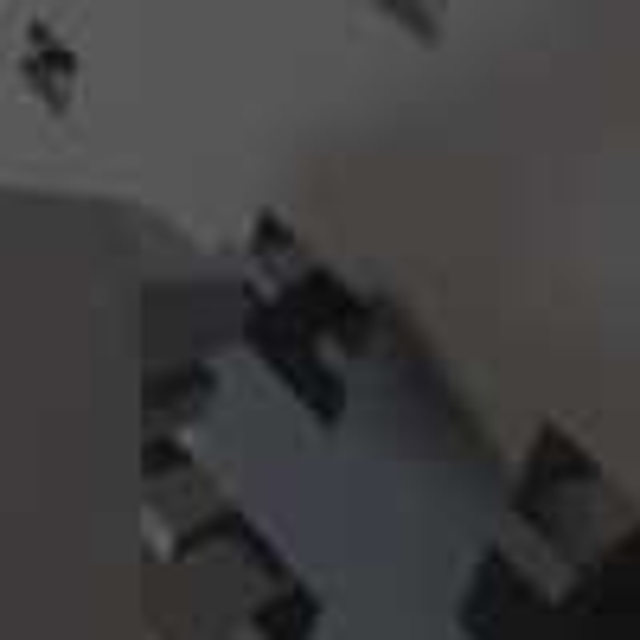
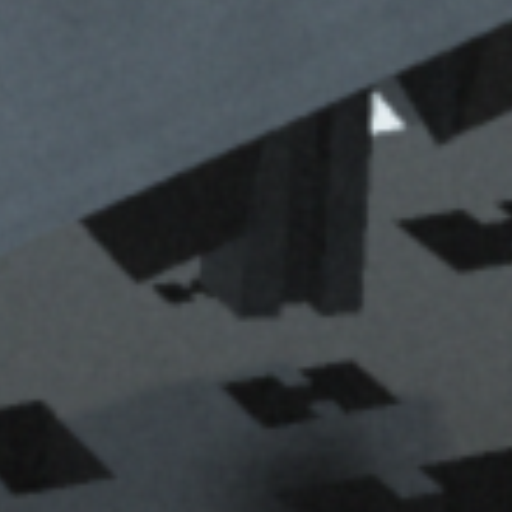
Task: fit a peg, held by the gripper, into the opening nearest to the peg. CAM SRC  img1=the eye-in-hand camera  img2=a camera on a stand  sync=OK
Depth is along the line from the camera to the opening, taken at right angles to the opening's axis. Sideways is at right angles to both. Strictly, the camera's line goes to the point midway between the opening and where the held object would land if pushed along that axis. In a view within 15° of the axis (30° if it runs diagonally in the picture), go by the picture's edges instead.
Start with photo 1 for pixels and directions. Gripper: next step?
Tilt the peg's rear end 4 deg down in the image and 7 deg away from the camera, pivoting on its leading end. Shift the peg 2.7 mm down in the image and 2.0 mm toward the camera. Then push it straight in.

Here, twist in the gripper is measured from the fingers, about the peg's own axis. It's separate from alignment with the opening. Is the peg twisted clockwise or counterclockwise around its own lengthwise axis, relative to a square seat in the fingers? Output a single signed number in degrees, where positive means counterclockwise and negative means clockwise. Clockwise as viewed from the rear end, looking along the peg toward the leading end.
0
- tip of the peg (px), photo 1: (181, 312)
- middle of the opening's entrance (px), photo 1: (297, 319)
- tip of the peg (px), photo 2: (279, 298)
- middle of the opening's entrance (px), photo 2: (309, 393)
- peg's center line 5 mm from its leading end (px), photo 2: (284, 214)
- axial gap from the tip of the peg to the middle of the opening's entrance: 4.8 mm
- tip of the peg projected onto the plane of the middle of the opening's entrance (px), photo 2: (285, 377)
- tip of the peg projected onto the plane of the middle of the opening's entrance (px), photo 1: (252, 278)
